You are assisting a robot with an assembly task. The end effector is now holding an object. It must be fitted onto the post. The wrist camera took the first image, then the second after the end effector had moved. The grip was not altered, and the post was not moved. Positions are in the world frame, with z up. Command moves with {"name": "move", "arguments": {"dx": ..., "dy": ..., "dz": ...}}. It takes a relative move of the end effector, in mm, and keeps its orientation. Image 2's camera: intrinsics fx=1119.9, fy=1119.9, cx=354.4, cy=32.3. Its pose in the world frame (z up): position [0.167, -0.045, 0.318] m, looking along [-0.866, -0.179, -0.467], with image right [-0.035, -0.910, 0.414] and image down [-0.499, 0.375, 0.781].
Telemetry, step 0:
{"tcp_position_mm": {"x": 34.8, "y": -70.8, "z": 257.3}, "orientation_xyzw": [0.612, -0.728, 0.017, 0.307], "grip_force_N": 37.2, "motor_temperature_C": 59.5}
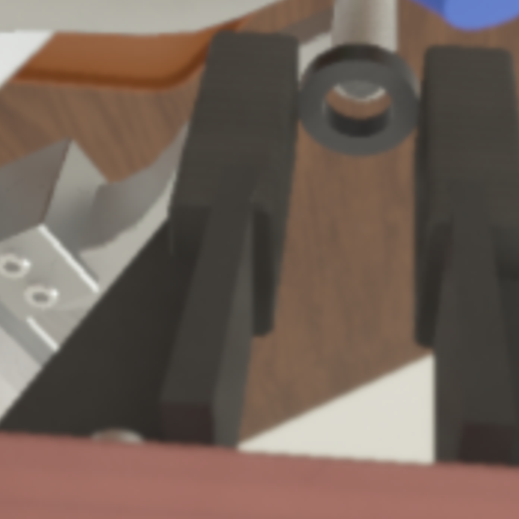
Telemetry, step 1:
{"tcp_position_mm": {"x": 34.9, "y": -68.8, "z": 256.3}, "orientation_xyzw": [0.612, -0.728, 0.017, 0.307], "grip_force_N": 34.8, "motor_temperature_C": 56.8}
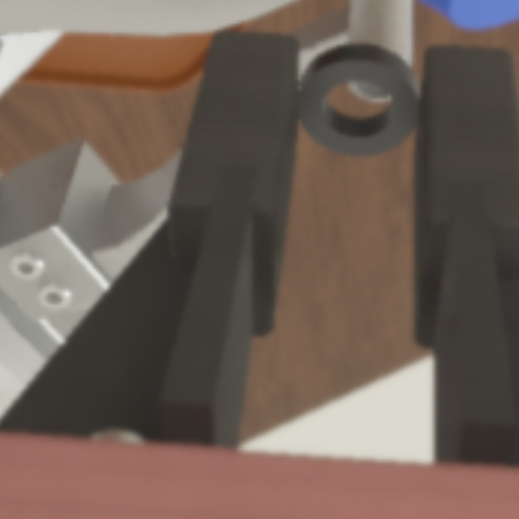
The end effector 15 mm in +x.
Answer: {"name": "move", "arguments": {"dx": 15.0, "dy": 0.0, "dz": 0.0}}

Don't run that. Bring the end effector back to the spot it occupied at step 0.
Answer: {"name": "move", "arguments": {"dx": -0.1, "dy": -2.0, "dz": 1.0}}

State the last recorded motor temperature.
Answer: 56.8 C
